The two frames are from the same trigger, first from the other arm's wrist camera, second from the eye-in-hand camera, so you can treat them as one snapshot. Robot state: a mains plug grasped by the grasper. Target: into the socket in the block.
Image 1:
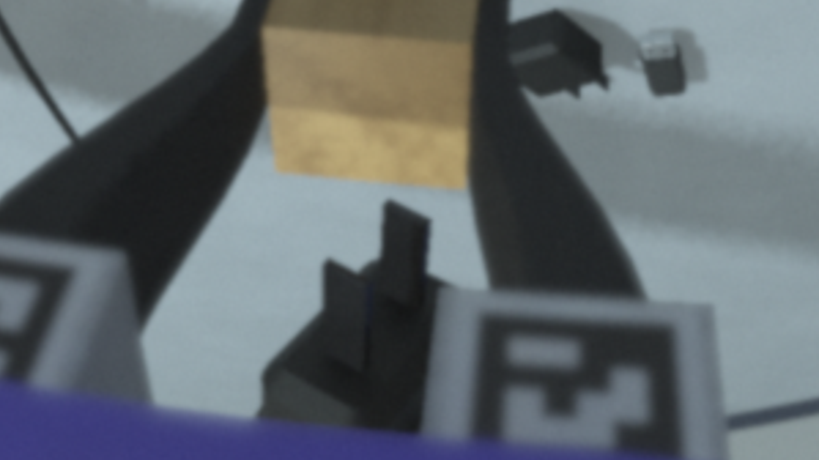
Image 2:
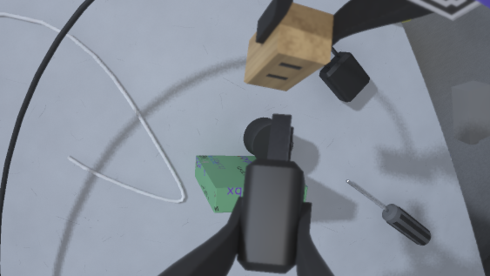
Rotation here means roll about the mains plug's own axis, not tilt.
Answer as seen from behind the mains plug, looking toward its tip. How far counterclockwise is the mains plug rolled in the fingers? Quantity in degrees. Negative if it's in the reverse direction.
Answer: 0
